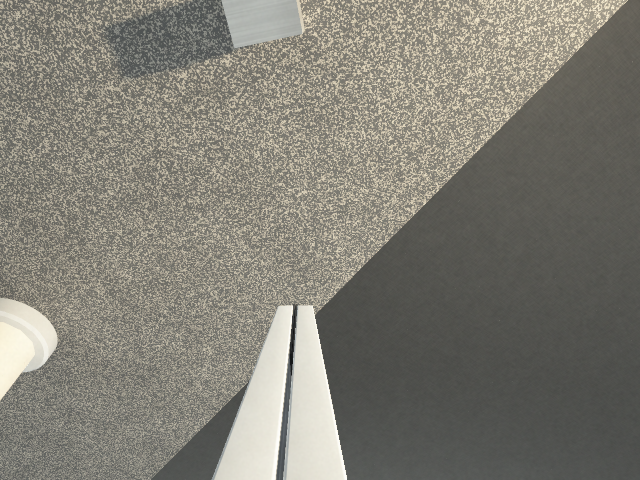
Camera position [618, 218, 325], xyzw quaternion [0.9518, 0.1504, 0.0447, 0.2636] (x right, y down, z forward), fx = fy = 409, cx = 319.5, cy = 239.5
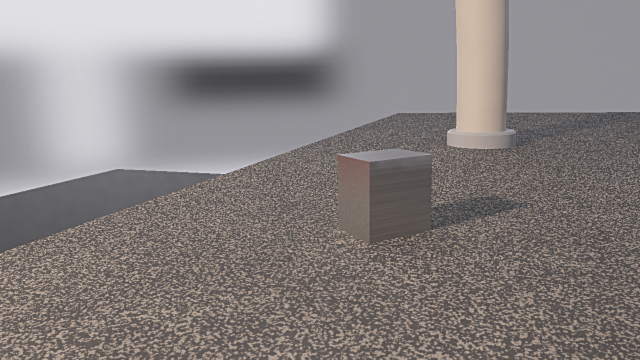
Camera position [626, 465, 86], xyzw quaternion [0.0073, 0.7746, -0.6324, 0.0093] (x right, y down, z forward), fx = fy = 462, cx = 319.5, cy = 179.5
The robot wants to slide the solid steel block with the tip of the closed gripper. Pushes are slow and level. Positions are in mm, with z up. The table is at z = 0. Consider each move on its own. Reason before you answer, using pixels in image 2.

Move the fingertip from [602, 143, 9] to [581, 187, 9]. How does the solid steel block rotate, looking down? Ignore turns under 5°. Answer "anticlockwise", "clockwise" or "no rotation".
Center of mass: [383, 192]
Path: [355, 194] to [394, 209]
Looking along the push, its line passes 13 mm left of the center of mass.
Pushing on the left turns it clockwise.
Answer: clockwise

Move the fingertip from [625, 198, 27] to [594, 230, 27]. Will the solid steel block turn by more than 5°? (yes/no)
Center of mass: [383, 192]
Path: [324, 185] to [383, 197]
Looking along the push, its line passes 24 mm right of the center of mass.
Pushing on the right turns it counterclockwise.
Answer: yes

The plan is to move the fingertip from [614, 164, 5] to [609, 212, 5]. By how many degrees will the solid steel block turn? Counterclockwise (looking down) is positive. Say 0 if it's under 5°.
Center of mass: [383, 192]
Path: [340, 207] to [352, 228]
Looking along the push, its line passes 21 mm right of the center of mass.
Pushing on the right turns it counterclockwise.
Answer: 51
